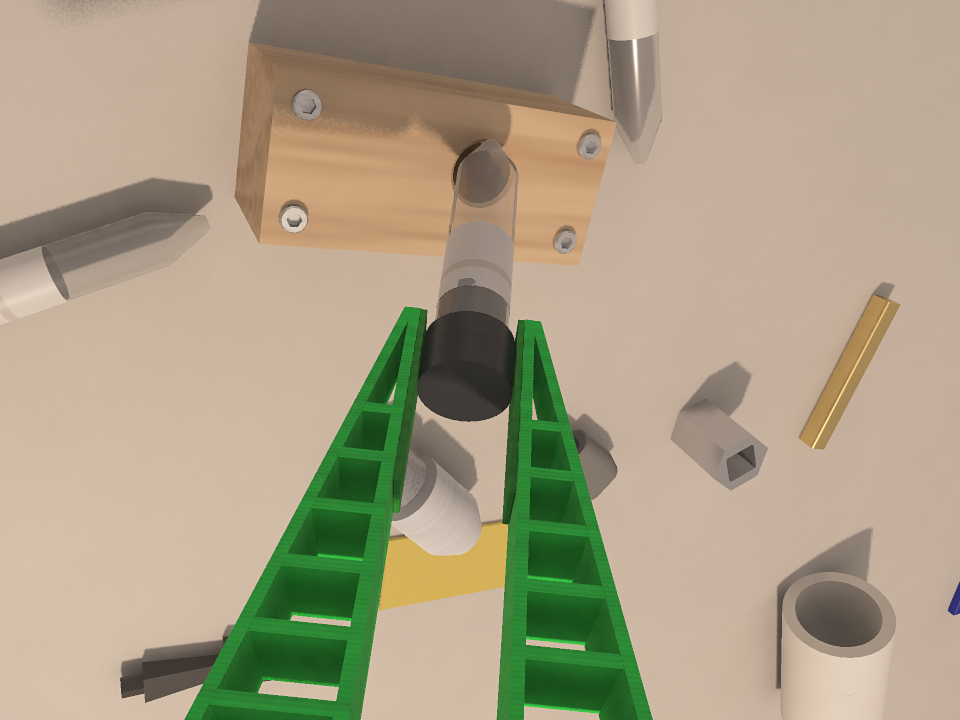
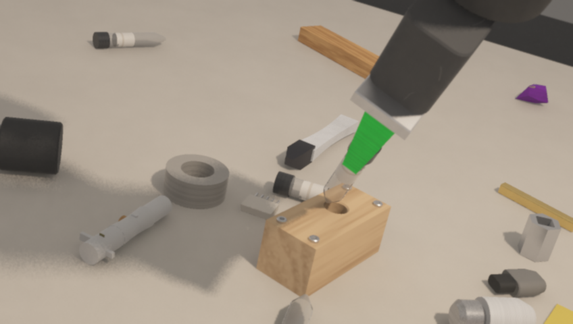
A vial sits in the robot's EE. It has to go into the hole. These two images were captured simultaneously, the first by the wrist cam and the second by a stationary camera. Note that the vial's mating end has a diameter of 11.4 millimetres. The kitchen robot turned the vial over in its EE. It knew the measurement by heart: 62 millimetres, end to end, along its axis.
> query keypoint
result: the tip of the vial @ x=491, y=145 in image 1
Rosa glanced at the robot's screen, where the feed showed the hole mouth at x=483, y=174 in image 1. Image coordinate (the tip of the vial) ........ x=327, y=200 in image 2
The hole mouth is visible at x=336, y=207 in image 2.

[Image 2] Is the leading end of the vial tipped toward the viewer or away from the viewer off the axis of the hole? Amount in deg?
31° away
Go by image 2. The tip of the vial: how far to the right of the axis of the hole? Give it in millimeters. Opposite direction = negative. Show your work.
Leading end at x=327, y=200, hole at x=336, y=207
Gap along the axis ≈ 0.9 mm
Pushed straight in, it lands at x=327, y=202
Its miss has a component of 10.0 px to the left
Scale that way ≈ 1.9 px/mm
Offset = 10.0 / 1.9 = 5.3 mm
Answer: -5.3
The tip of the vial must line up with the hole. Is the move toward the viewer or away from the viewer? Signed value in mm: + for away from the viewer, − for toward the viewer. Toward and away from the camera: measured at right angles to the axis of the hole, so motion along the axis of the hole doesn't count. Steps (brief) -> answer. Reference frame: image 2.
Image 2: leading end at x=327, y=200, hole at x=336, y=207
Image 1: leading end at x=491, y=145, hole at x=483, y=174
Let g be the gap along the axis, d the offset away from image 2's camera, and s the offset to the right in image 2
s ≈ -5.2 mm
In image 2 it looks 2.1 mm out along the axis: 0.88 g + 0.48 d = 2.1
In image 1 it looks -5.4 mm across the axis (down is positive): -0.8 d + 0.6 s = -5.4
Solving: g = 0.8 mm, d = 2.8 mm
Answer: -2.8
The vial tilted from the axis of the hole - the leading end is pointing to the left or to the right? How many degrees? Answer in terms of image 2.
11° left
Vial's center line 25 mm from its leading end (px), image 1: x=482, y=227
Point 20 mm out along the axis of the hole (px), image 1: x=528, y=204
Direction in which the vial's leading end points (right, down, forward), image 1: [0.07, -0.74, 0.67]
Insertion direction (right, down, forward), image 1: [-0.39, -0.44, 0.81]
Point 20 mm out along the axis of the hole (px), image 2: x=344, y=173
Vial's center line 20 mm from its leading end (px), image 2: x=339, y=183
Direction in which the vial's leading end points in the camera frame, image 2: [-0.26, 0.48, 0.84]
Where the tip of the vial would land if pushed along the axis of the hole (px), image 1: x=489, y=143
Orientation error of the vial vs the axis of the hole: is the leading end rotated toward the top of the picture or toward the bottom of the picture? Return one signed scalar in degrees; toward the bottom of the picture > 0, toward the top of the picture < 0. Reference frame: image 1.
-19
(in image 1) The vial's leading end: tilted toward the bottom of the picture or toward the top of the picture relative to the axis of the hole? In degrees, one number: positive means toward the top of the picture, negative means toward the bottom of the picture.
+19
